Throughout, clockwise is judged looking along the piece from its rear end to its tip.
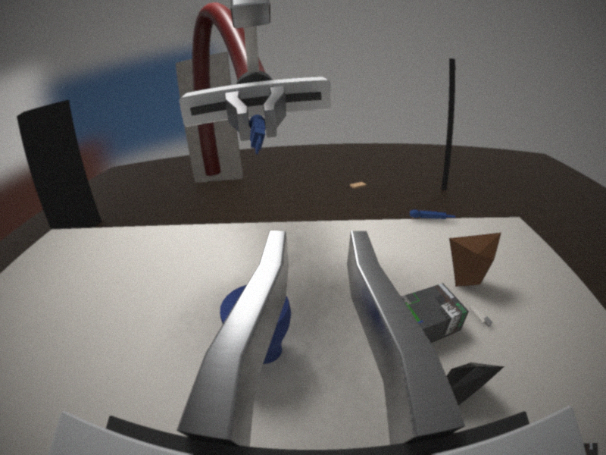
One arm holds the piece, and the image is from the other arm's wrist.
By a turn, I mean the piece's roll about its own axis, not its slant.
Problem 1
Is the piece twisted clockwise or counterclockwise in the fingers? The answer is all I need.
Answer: Counterclockwise
